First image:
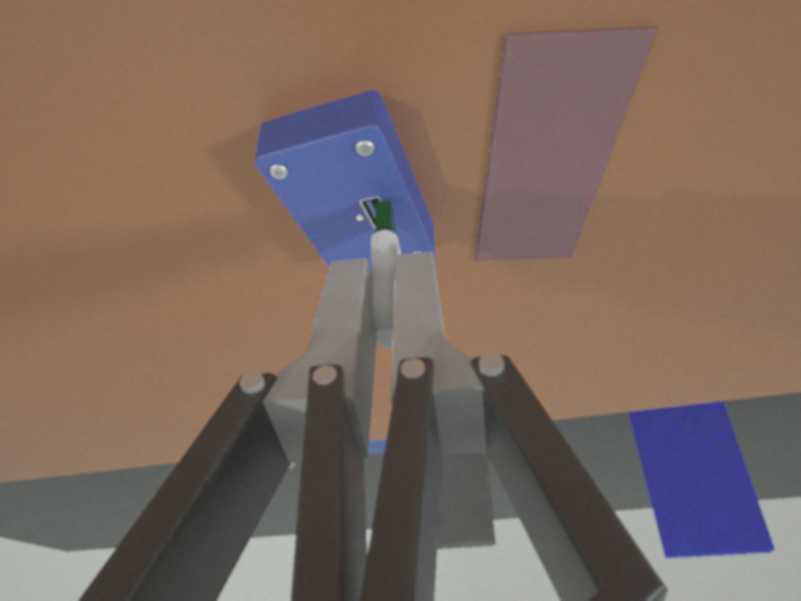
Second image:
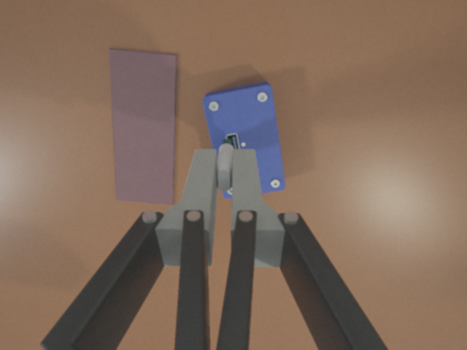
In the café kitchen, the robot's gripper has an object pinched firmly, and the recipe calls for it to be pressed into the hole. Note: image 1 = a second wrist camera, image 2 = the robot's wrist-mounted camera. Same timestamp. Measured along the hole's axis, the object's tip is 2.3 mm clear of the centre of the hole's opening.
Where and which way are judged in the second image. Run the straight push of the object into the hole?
Not yet. Roll the object 10° counterclockwise, as seen from its back end. Move the object 3 mm right and 2 mm towards the camera. Then slide it straight in.
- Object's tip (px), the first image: [386, 214]
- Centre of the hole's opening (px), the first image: [376, 213]
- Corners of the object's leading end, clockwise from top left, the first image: [375, 201], [390, 199], [396, 226], [381, 228]
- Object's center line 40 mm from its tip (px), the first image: [387, 332]
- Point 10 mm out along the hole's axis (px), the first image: [376, 239]
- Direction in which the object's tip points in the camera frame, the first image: [-0.01, -0.84, 0.54]
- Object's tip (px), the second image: [227, 150]
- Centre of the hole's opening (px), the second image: [233, 146]
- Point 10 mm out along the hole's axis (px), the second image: [233, 151]
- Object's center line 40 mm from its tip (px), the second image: [224, 179]
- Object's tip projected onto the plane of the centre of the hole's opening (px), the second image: [227, 148]
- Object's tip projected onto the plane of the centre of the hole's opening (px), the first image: [386, 208]
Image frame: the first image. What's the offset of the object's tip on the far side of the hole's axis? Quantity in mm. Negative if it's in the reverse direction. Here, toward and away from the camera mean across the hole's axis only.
-2
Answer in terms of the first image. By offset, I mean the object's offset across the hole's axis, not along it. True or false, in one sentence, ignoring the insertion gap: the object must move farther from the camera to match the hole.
True, it must move farther from the camera.
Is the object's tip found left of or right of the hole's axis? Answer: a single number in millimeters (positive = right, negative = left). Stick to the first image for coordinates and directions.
3
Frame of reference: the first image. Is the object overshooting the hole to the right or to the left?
right
